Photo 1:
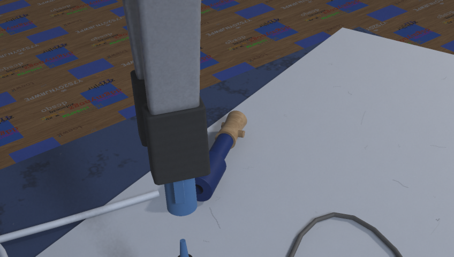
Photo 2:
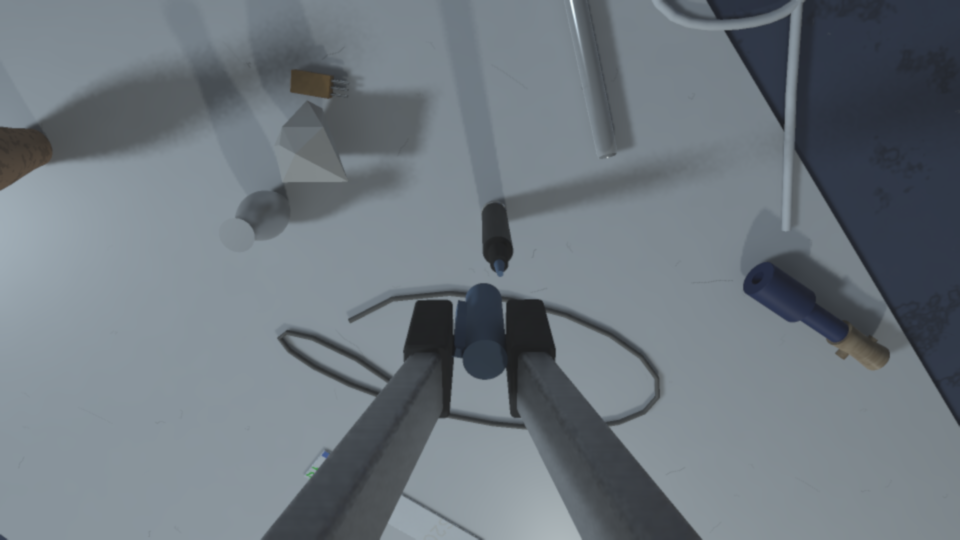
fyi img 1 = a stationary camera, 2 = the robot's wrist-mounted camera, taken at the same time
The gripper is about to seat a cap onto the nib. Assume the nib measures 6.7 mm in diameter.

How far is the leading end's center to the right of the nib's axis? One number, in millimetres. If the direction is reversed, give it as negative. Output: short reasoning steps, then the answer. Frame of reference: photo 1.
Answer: Leading end at (182, 207), nib at (182, 240)
Gap along the axis ≈ 19.0 mm
Pushed straight on, it lands at (186, 250)
Its miss has a component of 3.3 px to the right
Scale that way ≈ 2.89 px/mm
Offset = 3.3 / 2.89 = 1.1 mm
Final answer: 1.1

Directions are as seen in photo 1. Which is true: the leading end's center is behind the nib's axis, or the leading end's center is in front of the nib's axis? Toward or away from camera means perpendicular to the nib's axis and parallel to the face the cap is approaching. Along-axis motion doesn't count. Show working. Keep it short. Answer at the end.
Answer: Photo 1: leading end at (182, 207), nib at (182, 240)
Photo 2: leading end at (483, 299), nib at (500, 274)
Let g be the gap along the axis, d the offset away from photo 1's camera, and s the offset to the right in photo 1
s ≈ 1.1 mm
In photo 1 it looks 10.9 mm out along the axis: 0.76 g + 0.66 d = 10.9
In photo 2 it looks -5.3 mm across the axis (right is positive): 0.97 d - 0.25 s = -5.3
Solving: g = 18.8 mm, d = -5.2 mm
Final answer: in front

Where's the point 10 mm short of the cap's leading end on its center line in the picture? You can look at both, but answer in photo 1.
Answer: (179, 182)

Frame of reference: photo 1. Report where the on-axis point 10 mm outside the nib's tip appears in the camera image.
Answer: (180, 218)

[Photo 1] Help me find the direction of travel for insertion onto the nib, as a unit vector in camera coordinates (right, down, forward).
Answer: [0.05, 0.84, 0.54]

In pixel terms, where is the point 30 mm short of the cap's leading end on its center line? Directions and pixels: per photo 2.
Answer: (484, 350)

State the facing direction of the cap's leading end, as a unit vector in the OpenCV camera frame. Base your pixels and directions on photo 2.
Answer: [0.00, -0.34, 0.94]

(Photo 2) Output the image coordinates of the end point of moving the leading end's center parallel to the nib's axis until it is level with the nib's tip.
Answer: (483, 275)
